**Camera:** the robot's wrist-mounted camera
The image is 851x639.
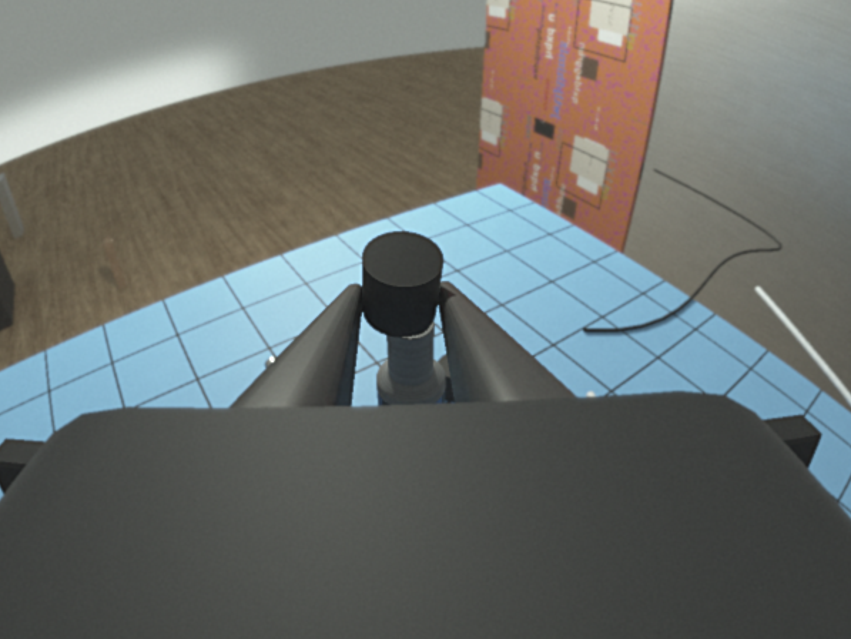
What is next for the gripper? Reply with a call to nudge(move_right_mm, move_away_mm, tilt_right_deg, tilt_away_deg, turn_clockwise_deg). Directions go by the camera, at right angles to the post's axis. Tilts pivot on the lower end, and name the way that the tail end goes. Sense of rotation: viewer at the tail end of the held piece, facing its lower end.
nudge(2.8, 9.5, -4, 10, 0)

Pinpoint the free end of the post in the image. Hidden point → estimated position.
(410, 322)

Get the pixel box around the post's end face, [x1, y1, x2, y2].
[385, 307, 434, 339]

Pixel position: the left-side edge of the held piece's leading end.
(362, 308)

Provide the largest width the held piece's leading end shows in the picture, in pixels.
74

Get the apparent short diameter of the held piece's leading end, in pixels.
55

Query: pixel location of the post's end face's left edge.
(385, 323)

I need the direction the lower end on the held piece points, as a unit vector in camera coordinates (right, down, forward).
[-0.09, 0.63, 0.77]

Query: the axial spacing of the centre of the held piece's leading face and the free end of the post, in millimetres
12

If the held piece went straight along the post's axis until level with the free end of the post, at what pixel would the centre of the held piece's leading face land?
(400, 346)
